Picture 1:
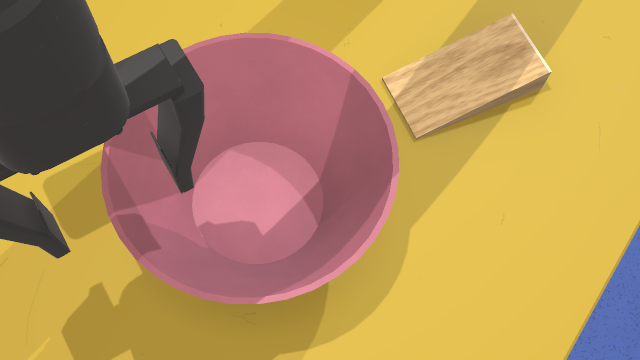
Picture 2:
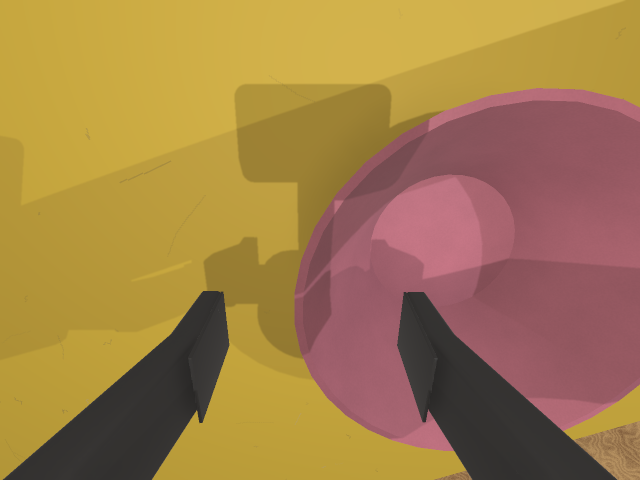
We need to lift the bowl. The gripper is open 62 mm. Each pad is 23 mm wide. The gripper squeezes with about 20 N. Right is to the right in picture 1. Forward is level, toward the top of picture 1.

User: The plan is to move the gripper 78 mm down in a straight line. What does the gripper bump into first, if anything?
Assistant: The bowl
